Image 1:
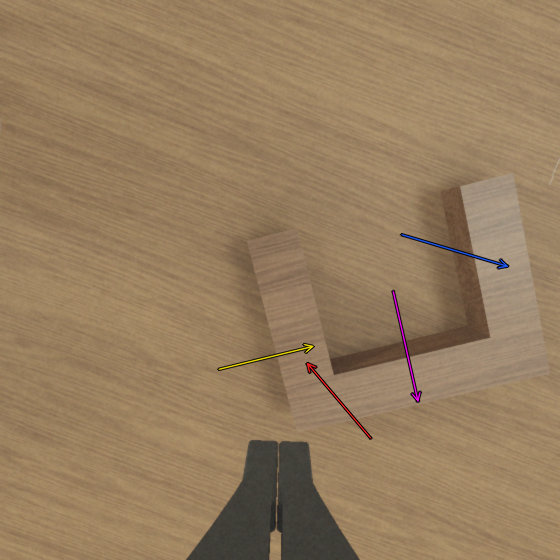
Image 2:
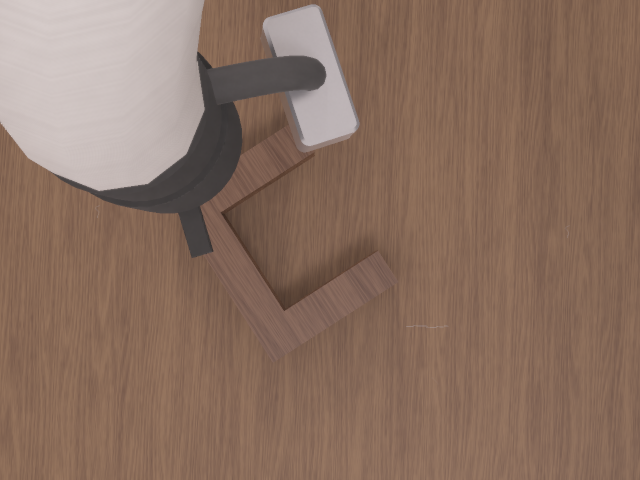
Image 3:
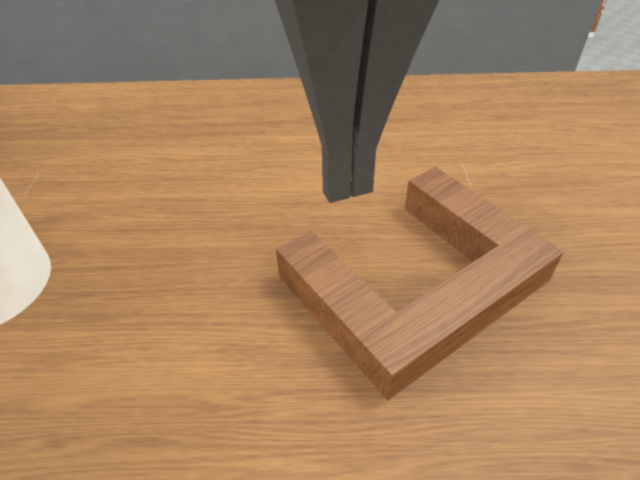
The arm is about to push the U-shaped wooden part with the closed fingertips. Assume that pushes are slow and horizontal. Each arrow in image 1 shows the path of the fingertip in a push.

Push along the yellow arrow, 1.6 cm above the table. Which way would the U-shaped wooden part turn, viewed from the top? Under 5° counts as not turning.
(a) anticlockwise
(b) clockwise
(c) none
c
